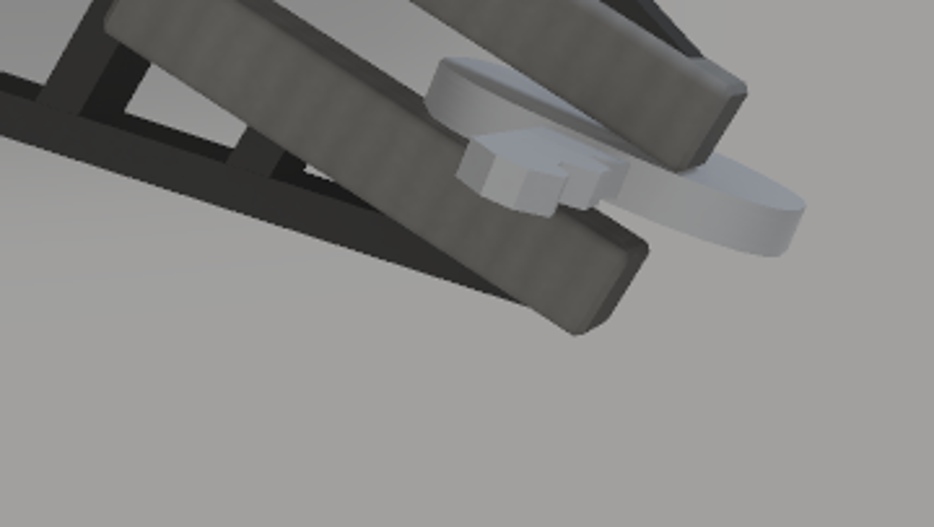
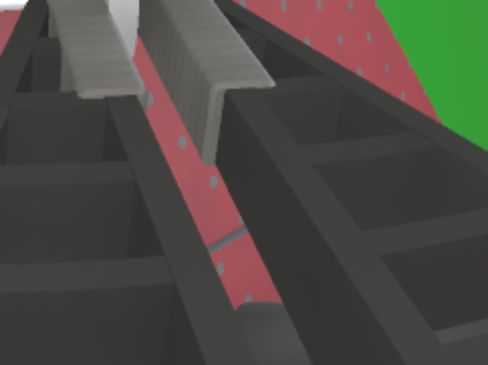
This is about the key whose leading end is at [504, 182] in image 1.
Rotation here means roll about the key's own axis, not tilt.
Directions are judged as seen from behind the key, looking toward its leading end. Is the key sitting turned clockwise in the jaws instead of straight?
Yes
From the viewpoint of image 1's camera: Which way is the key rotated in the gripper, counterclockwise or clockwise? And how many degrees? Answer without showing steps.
Counterclockwise, 9 degrees
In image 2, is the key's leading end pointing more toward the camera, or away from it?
Away
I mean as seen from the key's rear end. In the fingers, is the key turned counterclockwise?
No
